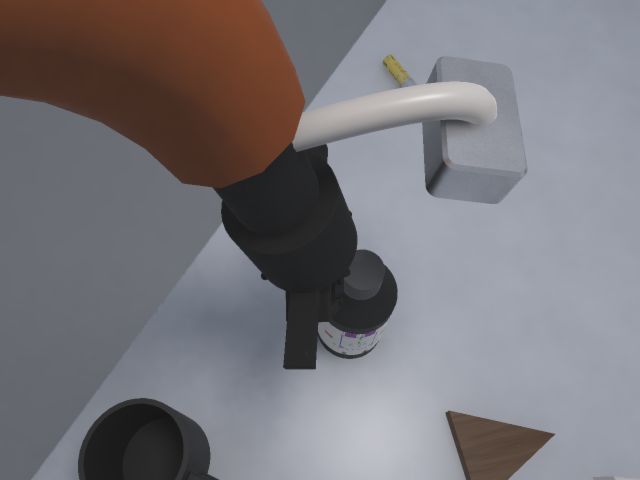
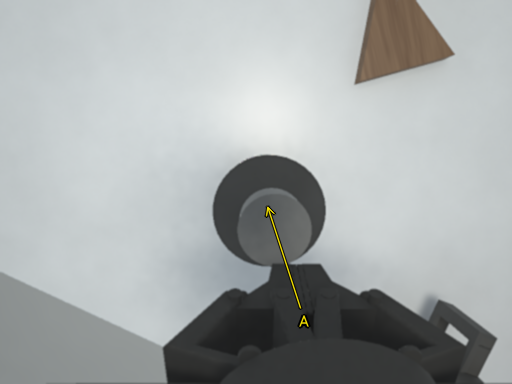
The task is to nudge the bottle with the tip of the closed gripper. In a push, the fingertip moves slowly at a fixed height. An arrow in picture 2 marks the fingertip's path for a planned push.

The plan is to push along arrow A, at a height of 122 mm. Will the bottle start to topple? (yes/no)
yes
